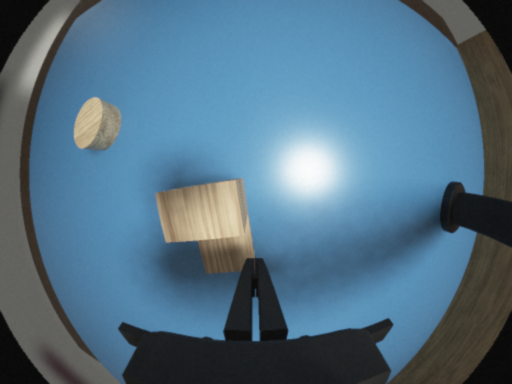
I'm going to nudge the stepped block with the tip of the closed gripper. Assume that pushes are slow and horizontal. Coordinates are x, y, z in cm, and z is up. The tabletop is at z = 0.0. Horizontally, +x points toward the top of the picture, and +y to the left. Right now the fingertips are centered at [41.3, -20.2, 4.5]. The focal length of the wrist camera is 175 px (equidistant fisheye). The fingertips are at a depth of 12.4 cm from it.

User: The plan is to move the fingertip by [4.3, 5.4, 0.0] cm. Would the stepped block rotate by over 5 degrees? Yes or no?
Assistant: Yes

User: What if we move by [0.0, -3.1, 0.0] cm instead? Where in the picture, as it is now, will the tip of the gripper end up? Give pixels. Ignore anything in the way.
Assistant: [295, 265]

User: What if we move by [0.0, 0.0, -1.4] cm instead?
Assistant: [254, 258]

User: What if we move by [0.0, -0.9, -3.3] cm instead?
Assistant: [263, 249]

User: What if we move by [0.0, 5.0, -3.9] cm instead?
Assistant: [203, 245]

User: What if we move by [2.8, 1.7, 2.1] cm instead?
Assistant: [226, 243]

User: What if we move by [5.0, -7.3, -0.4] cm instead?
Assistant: [348, 199]

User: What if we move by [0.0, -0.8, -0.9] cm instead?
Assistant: [264, 261]

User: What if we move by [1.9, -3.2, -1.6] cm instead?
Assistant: [294, 235]
